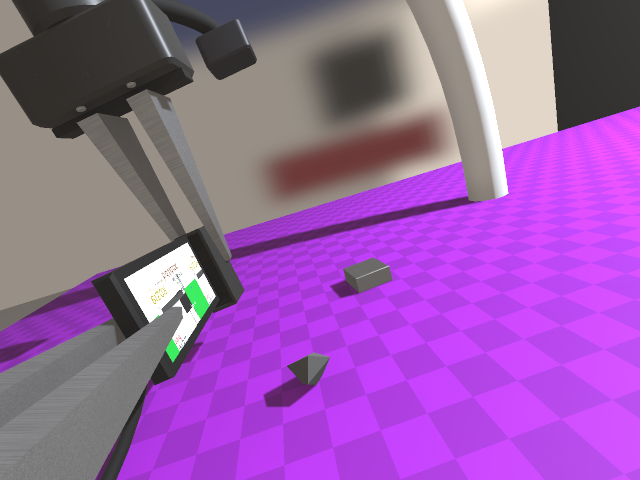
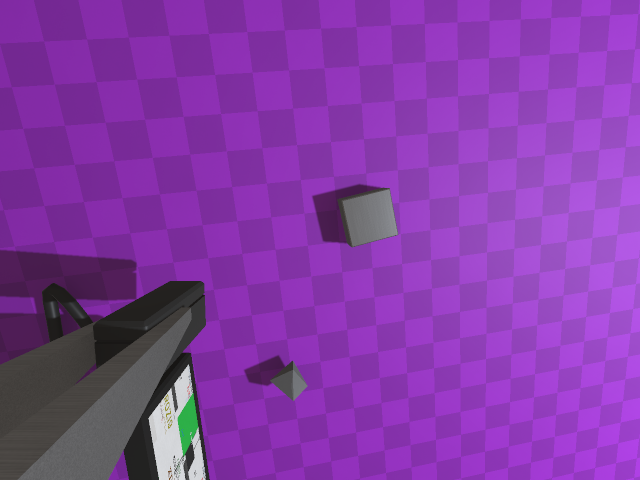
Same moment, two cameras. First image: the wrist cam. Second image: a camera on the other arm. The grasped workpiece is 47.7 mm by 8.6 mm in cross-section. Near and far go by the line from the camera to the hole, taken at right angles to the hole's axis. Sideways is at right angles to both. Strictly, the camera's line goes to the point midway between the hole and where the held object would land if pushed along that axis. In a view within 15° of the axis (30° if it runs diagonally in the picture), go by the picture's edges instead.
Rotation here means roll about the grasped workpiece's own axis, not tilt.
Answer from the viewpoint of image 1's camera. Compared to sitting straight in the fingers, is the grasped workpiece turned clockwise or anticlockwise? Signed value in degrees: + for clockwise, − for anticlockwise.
-23

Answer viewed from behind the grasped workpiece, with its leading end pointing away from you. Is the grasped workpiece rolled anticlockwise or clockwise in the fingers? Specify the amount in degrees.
Anticlockwise, 23°

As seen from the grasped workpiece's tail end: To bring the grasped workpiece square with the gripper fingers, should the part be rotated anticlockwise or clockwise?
Clockwise

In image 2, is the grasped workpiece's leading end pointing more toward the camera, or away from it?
Toward
